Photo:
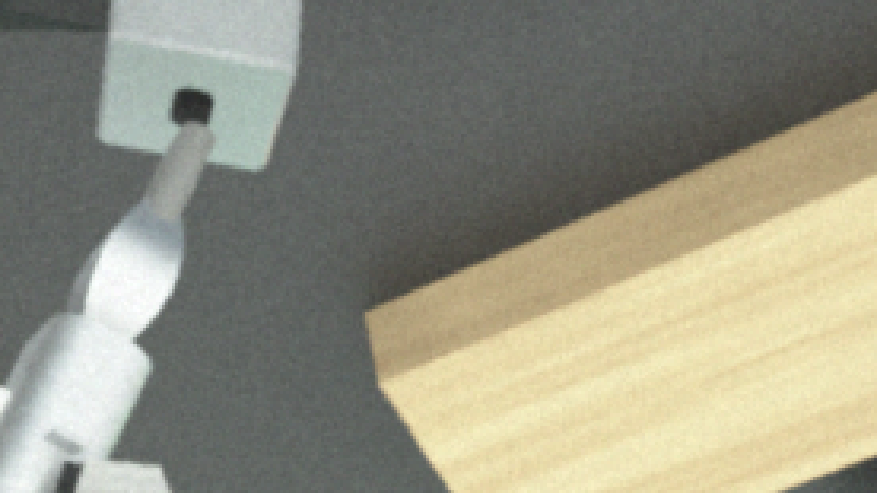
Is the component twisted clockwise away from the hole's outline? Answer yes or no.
Yes
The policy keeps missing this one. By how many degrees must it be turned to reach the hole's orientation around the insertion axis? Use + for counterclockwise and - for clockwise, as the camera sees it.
13°
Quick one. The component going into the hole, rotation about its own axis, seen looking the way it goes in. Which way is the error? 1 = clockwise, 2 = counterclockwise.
1
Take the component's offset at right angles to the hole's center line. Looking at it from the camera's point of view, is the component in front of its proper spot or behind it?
front
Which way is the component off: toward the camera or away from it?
Toward the camera, 3.1 mm.
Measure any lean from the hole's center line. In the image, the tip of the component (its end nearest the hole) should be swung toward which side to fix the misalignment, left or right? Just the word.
left
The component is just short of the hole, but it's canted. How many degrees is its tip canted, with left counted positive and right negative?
-18°
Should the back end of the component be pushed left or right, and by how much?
Right, 18°
